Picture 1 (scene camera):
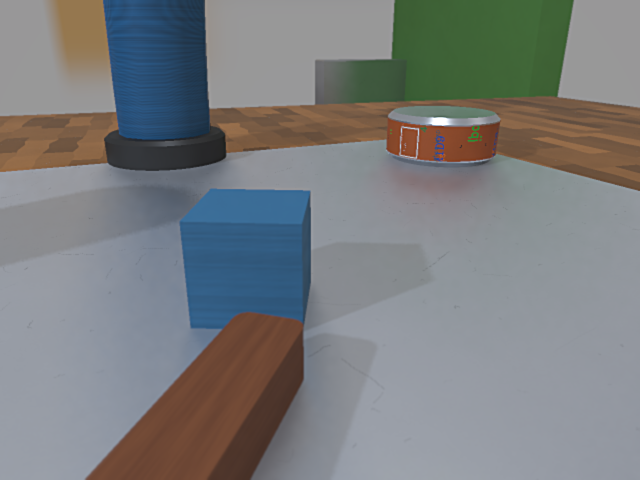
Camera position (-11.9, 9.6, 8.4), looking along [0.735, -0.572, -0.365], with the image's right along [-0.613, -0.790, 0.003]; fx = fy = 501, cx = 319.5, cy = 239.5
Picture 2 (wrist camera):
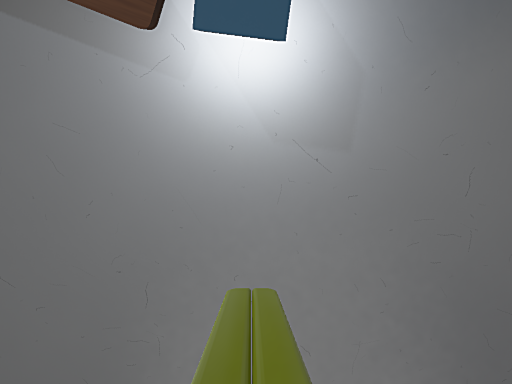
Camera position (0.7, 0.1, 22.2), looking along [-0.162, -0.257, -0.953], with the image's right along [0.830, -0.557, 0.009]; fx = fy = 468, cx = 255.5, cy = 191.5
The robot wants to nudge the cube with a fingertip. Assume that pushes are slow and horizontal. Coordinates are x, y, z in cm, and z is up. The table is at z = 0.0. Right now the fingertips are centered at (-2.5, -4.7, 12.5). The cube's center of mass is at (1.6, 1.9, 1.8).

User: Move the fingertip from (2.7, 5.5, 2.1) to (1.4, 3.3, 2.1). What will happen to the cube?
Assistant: It slides, and turns counterclockwise by about 15° (seen from above).
